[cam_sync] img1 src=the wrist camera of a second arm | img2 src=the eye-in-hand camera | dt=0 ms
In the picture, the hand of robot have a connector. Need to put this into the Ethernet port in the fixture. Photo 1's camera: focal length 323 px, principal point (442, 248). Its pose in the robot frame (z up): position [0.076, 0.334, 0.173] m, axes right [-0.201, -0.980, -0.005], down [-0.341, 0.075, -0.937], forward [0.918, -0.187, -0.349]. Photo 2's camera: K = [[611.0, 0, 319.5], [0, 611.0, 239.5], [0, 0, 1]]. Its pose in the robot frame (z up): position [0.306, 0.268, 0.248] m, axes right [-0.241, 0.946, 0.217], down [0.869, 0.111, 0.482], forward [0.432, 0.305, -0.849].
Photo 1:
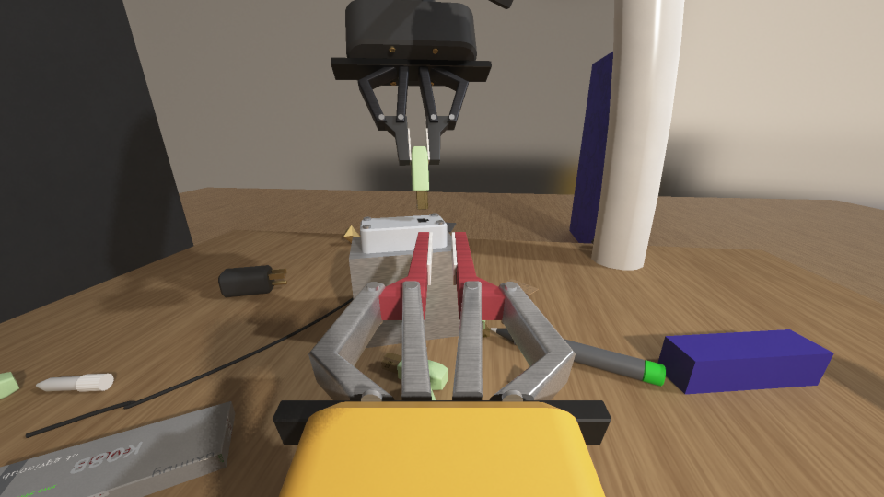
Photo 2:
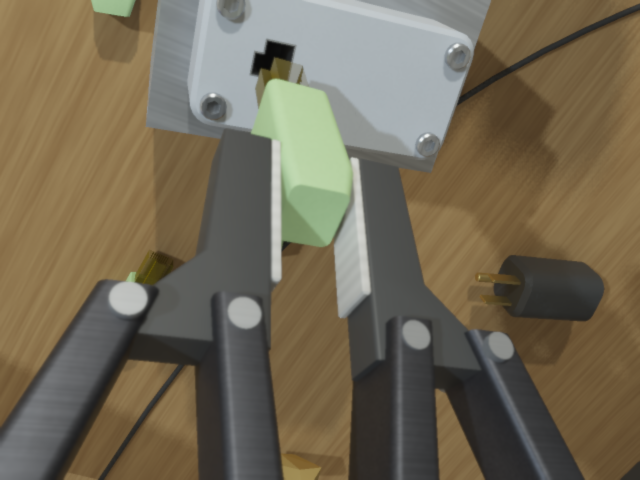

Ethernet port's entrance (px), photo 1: (421, 220)
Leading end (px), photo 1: (421, 209)
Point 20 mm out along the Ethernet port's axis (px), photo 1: (421, 196)
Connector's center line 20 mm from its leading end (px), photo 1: (420, 184)
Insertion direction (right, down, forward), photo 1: [0.01, 0.94, 0.35]
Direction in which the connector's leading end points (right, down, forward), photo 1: [0.03, 0.99, 0.15]
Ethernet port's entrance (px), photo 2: (275, 67)
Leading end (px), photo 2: (280, 83)
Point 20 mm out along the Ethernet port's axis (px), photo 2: (290, 90)
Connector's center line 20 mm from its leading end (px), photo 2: (291, 128)
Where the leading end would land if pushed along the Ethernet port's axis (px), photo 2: (274, 73)
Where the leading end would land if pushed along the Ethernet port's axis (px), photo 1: (421, 219)

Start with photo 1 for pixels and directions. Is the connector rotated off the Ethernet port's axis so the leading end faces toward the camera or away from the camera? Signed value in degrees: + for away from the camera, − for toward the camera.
-12

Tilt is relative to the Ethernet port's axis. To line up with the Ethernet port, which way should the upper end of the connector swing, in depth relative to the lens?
Toward the lens

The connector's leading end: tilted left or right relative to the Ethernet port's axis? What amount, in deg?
1 deg right

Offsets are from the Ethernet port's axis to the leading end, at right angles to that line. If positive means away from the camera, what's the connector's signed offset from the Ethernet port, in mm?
+1.4 mm

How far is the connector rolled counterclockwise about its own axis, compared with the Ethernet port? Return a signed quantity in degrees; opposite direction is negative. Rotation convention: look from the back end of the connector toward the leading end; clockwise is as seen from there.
-3

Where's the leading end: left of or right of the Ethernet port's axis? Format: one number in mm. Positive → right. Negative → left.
-0.2

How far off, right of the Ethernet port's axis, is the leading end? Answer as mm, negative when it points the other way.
-0.2

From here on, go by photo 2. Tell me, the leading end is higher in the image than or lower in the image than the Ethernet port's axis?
Lower

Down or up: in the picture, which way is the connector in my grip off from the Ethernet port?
down
